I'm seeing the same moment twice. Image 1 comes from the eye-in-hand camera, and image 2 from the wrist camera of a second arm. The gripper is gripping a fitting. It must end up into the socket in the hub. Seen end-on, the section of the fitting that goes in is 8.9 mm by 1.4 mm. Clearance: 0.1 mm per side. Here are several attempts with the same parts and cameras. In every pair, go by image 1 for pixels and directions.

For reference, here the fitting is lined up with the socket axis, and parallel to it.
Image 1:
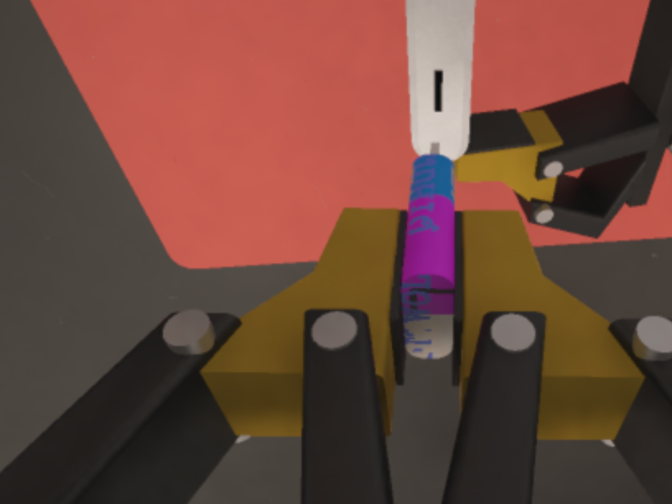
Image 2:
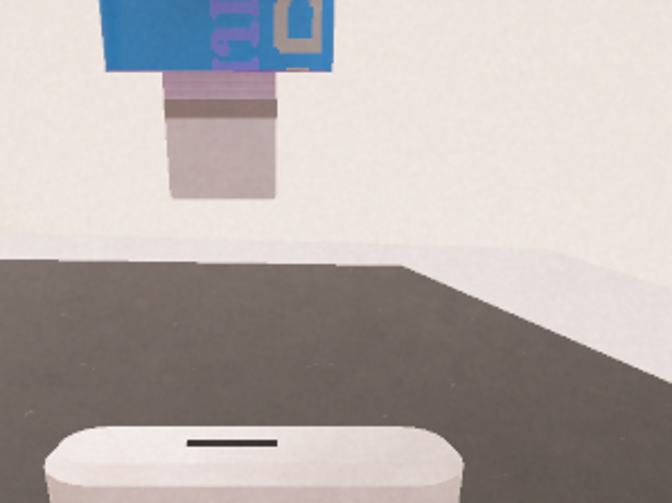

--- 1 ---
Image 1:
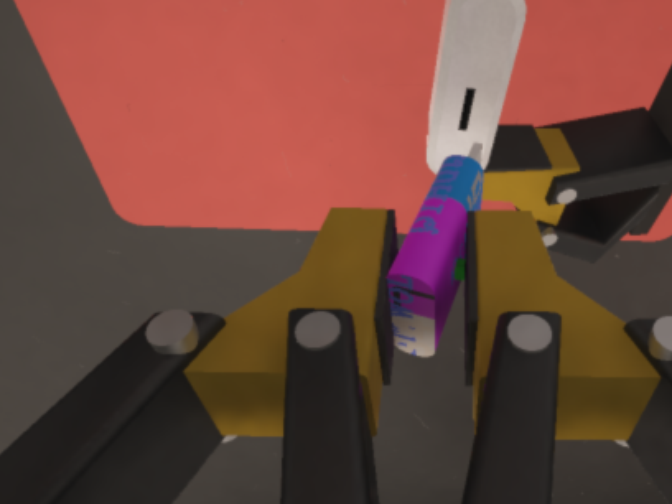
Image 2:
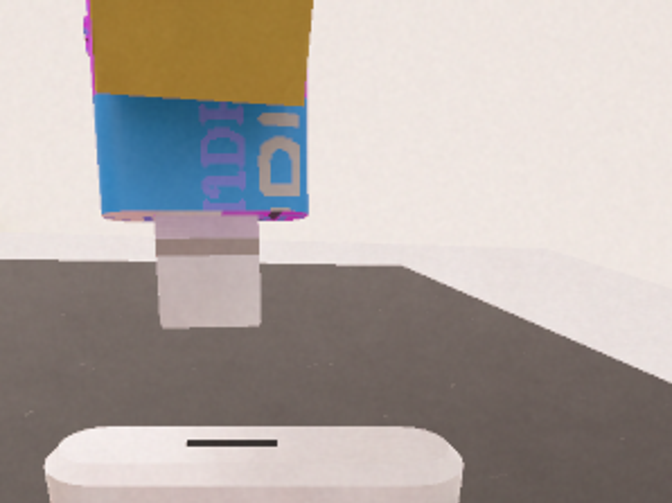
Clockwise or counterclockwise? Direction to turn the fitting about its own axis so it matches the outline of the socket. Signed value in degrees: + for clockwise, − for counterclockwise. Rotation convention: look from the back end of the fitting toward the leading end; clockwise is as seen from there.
8
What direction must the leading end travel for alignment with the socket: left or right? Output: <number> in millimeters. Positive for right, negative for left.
-1.7
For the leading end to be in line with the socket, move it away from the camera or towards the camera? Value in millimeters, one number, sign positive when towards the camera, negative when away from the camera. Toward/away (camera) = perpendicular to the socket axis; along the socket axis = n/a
1.8
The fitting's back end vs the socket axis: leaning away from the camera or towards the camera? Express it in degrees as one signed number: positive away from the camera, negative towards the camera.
-2
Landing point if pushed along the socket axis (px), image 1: (476, 118)
